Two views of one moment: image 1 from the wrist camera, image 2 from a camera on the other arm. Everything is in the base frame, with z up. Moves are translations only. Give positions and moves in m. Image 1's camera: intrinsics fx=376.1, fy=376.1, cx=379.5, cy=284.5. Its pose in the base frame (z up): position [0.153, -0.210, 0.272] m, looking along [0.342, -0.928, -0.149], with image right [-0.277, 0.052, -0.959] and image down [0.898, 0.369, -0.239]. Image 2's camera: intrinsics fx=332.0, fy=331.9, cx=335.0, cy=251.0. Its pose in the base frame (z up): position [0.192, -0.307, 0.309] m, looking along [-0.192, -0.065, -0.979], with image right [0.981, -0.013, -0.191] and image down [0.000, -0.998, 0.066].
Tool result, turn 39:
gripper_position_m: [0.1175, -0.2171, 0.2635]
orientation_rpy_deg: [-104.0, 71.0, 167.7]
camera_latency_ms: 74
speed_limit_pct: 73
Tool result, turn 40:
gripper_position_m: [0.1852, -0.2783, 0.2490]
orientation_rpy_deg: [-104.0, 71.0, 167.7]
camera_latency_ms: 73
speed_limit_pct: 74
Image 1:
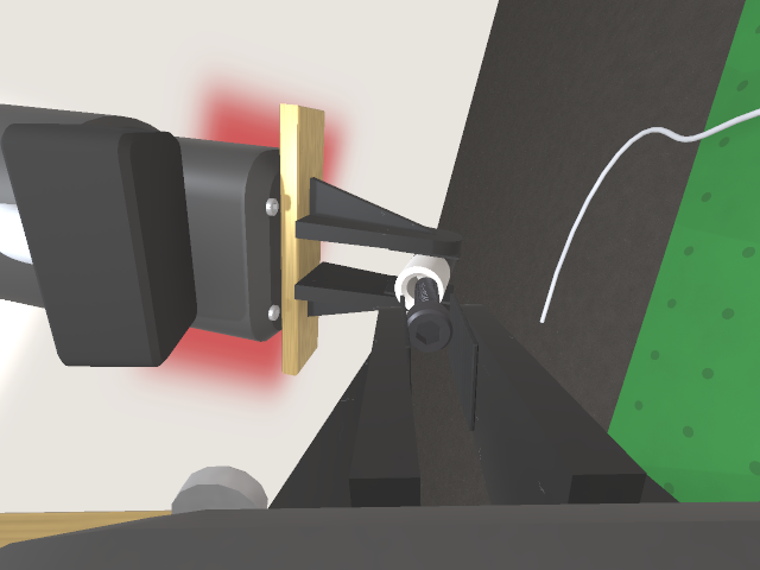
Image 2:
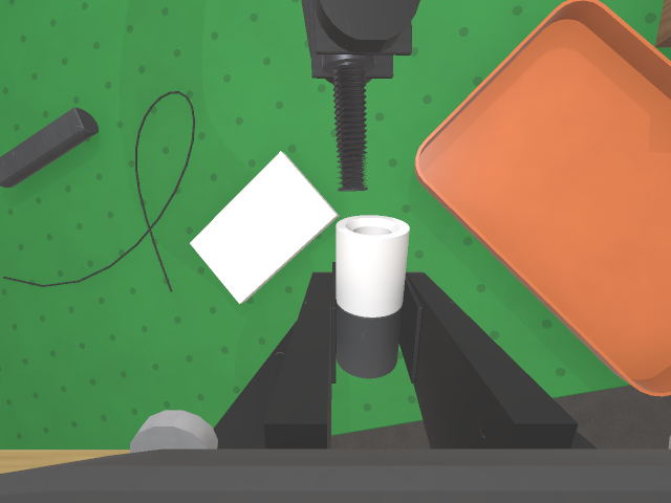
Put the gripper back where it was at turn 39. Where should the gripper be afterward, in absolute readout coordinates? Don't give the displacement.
[0.1175, -0.2171, 0.2635]

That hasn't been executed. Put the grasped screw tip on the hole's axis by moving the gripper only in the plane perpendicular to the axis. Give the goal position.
[0.1893, -0.2793, 0.2508]

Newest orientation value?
[-104.0, 71.0, 167.7]
